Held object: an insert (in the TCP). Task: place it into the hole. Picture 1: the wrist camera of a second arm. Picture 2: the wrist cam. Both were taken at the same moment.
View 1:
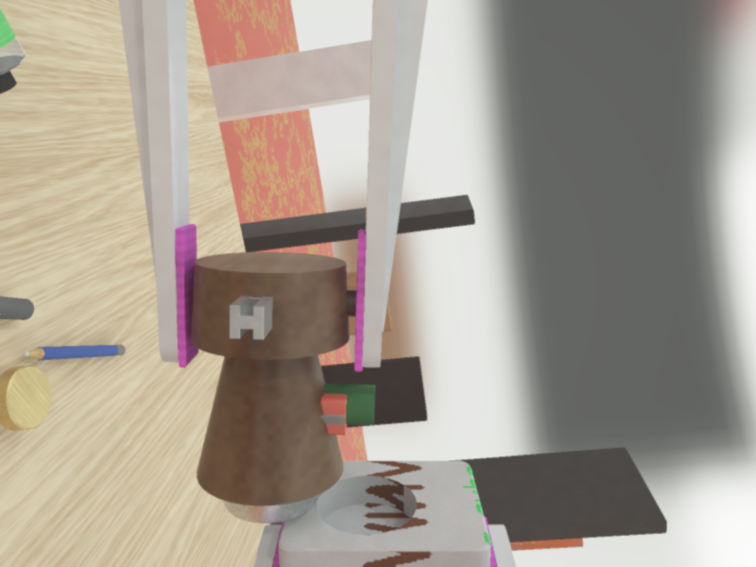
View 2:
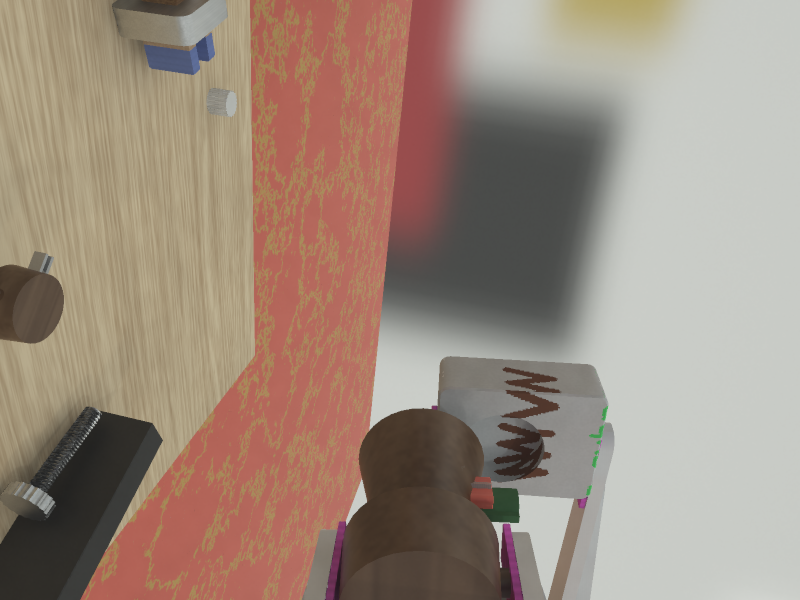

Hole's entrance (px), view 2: [501, 449]
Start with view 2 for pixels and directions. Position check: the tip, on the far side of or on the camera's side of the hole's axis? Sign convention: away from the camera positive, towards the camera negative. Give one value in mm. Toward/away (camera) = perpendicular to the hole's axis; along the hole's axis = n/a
-2.4
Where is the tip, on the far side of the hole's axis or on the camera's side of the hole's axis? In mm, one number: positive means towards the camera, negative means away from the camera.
2.4
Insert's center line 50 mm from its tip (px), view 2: [420, 590]
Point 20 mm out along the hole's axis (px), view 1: [366, 423]
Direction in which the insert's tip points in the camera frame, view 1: [-0.03, 0.98, 0.17]
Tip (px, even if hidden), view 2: [421, 444]
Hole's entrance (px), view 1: [366, 502]
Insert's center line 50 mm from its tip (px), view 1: [272, 287]
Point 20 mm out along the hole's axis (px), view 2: [507, 501]
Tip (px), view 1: [271, 497]
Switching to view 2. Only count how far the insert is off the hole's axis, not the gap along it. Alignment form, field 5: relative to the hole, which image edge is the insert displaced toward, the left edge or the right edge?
Left edge
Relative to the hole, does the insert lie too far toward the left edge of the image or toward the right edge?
It lies too far toward the left edge.
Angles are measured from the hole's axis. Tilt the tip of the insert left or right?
Right
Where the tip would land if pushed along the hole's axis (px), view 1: [271, 501]
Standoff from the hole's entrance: 0.9 mm
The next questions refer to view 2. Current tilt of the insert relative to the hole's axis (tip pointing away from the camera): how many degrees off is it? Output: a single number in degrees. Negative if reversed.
3
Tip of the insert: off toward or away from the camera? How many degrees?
Away, 3°
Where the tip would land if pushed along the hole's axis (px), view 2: [421, 442]
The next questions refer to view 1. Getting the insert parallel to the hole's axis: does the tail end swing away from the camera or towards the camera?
Towards
